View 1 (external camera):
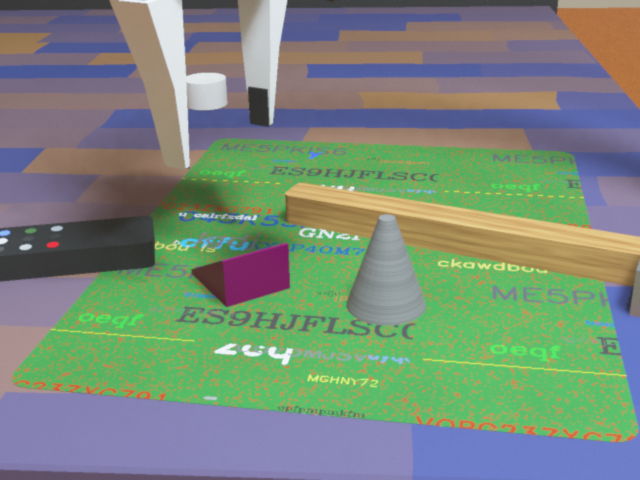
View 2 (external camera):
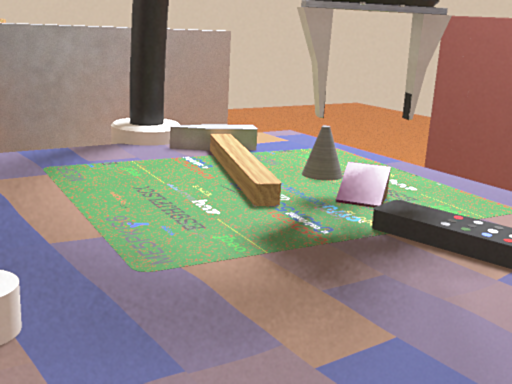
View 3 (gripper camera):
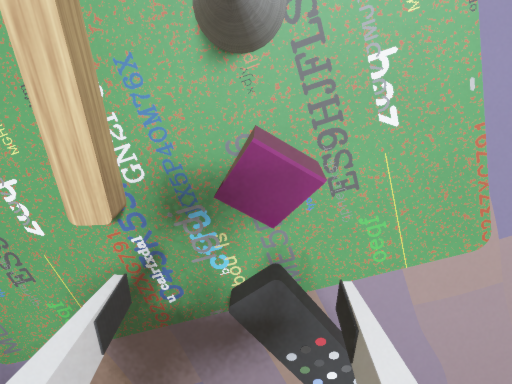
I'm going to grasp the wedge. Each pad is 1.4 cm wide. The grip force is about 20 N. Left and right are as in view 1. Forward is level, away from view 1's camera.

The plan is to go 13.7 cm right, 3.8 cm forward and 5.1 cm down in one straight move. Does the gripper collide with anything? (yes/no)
no
